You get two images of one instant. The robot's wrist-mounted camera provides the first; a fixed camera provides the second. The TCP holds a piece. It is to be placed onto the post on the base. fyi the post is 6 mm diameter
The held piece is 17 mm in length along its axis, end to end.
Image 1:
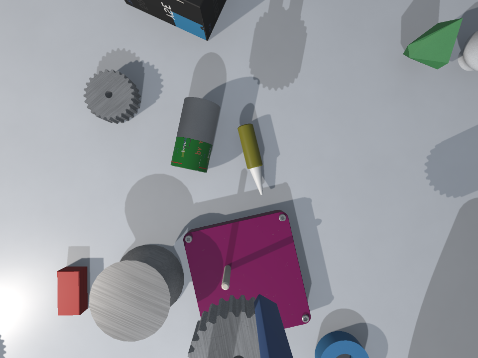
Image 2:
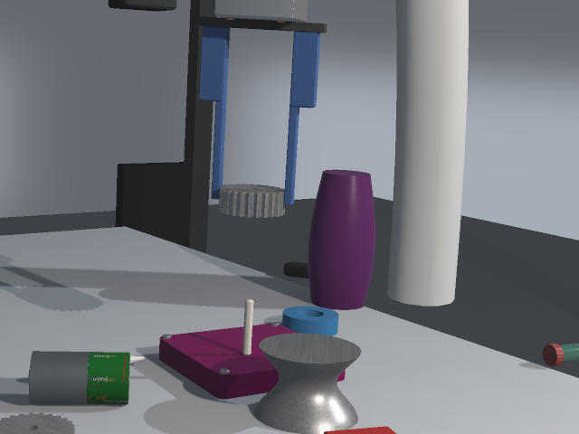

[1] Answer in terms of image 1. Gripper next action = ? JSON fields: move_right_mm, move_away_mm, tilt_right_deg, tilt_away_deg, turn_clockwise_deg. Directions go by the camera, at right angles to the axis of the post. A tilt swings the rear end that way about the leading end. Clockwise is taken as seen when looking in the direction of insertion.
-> {"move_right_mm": -10.3, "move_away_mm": -0.9, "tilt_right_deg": 0, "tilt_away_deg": 0, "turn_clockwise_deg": 0}
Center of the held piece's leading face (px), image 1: x=238, y=339
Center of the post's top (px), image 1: x=225, y=286
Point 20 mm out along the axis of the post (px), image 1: x=223, y=299
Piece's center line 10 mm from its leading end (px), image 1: x=238, y=352
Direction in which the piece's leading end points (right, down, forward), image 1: [0.00, 0.00, 1.00]
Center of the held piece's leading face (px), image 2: x=251, y=212
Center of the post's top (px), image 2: x=249, y=299
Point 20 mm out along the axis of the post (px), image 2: x=251, y=271
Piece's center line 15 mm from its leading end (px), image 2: x=252, y=190
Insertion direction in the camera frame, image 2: [-0.06, 0.98, 0.17]
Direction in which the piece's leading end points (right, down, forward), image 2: [-0.06, 0.98, 0.17]
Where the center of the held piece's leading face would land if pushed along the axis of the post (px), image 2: x=247, y=296
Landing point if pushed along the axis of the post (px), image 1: x=238, y=288
